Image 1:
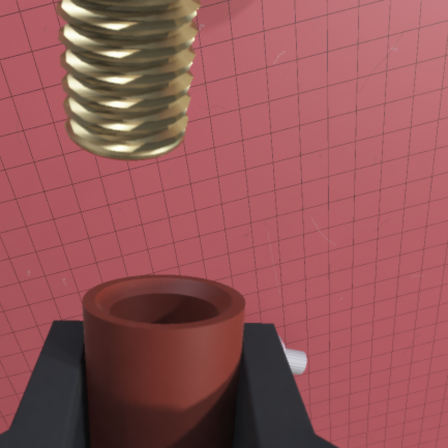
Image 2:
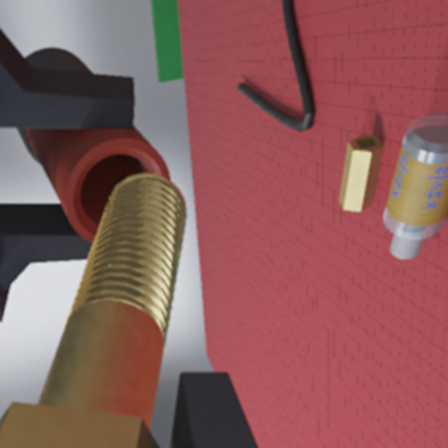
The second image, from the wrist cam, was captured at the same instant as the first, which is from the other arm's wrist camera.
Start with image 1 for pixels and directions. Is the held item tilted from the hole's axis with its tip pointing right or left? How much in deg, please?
3° left
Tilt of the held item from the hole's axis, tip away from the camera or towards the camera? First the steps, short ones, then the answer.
If it were straight, the held item would be seen about 87° from end-on
It's seen about 64° from end-on
Its tail end leans 87 - 64 = 23° towards the camera, so its tip points away from the camera
So: away
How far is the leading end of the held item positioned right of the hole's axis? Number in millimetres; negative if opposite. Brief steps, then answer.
Tip at (126, 132), hole at (163, 298)
Gap along the axis ≈ 22.7 mm
Pushed straight in, it lands at (129, 298)
Its miss has a component of 34.7 px left
Scale that way ≈ 6.68 px/mm
Offset = 34.7 / 6.68 = 5.2 mm
So: -5.2
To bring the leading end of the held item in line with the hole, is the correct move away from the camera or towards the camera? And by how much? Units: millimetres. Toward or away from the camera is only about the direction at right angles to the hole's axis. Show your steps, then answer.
Image 1: tip at (126, 132), hole at (163, 298)
Image 2: tip at (147, 211), hole at (118, 195)
Let g be the gap along the axis, d the offset away from image 1's camera, and s the offset to the right in image 1
s ≈ -5.2 mm
In image 1 it looks 21.3 mm out along the axis: 0.94 g + 0.33 d + 0.01 s = 21.3
In image 2 it looks 2.7 mm across the axis (right is positive): 0.83 d - 0.55 s = 2.7
Solving: g = 22.8 mm, d = -0.2 mm
So: 0.2 mm away
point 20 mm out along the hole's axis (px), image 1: (166, 154)
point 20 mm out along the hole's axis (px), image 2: (143, 231)
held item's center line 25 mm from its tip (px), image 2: (130, 276)
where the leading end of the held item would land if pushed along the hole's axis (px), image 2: (117, 171)
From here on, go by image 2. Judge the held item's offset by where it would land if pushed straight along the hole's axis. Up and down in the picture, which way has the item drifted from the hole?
Up
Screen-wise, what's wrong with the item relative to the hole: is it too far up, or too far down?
It's too far up on the screen.
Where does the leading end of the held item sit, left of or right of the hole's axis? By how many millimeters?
0.5 mm left
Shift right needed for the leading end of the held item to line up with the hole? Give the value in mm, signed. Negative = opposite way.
0.5
